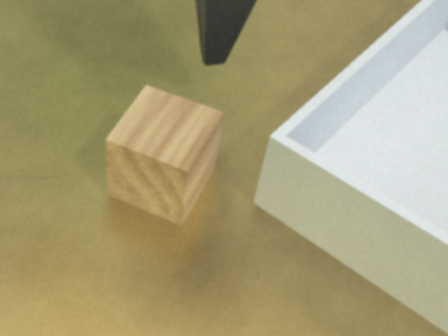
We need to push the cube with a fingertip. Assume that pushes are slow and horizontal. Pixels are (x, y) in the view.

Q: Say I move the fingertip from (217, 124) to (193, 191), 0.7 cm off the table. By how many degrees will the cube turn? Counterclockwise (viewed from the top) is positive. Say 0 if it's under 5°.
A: -56
